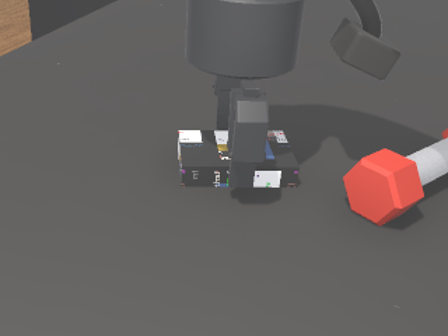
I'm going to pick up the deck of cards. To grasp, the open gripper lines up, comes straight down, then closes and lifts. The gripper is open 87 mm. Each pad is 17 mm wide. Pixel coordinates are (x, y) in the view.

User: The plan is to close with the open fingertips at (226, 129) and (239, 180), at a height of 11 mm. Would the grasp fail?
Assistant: No.
